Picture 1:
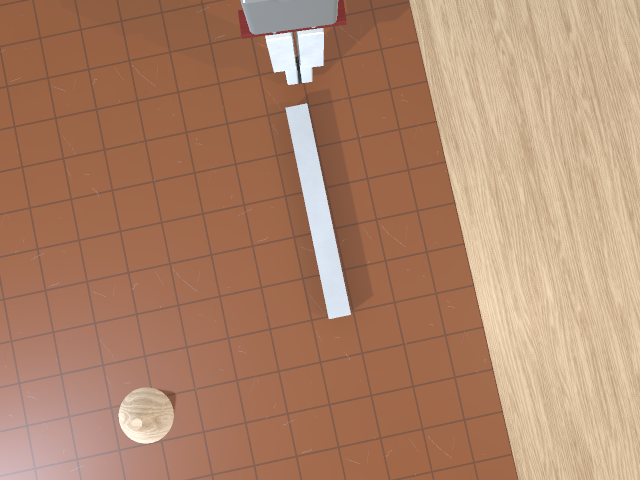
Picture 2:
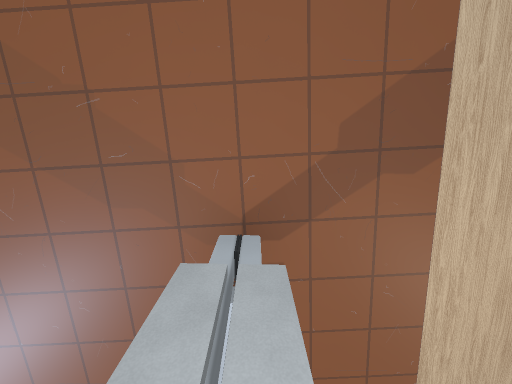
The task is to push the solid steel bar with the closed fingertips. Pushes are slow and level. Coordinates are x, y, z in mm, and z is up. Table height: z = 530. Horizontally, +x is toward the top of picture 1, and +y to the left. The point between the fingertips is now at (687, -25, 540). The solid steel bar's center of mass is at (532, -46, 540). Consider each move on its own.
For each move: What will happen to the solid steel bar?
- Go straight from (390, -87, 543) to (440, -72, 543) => It slides along with almost no turn.
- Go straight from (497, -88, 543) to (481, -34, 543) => It slides, and turns clockwise by about 25° (seen from above).
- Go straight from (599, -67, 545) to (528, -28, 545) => It slides, and turns counterclockwise by about 20° (seen from above).
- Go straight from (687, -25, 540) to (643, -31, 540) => It slides along with almost no turn.
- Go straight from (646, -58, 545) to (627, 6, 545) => It slides, and turns counterclockwise by about 20° (seen from above).
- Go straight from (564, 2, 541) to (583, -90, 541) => It slides, and turns clockwise by about 35° (seen from above).
